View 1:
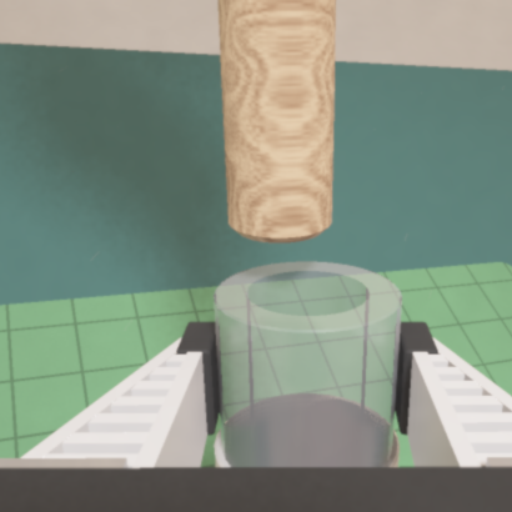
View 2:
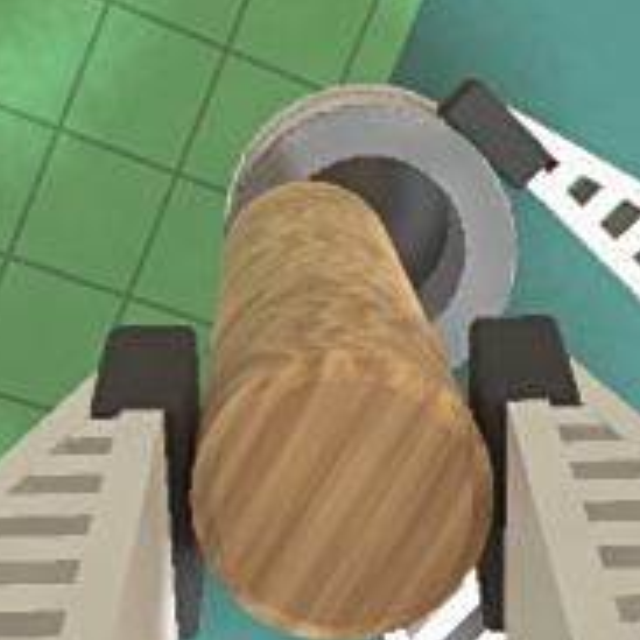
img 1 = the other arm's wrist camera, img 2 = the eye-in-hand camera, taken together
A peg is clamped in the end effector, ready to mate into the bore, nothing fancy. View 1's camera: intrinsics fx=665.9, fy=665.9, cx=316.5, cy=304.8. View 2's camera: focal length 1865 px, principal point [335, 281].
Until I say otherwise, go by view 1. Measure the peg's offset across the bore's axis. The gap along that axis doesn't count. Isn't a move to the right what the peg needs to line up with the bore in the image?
Yes
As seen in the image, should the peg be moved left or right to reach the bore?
Right
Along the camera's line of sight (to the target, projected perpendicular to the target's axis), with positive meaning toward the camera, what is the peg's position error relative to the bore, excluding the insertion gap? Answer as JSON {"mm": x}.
{"mm": -5}
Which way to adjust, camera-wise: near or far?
Near.
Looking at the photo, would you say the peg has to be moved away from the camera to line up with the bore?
No
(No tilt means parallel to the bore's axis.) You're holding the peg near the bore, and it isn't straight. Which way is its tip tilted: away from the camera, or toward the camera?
away
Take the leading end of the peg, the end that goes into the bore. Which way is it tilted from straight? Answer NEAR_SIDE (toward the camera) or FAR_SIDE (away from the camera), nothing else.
FAR_SIDE
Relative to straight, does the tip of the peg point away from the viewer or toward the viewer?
away
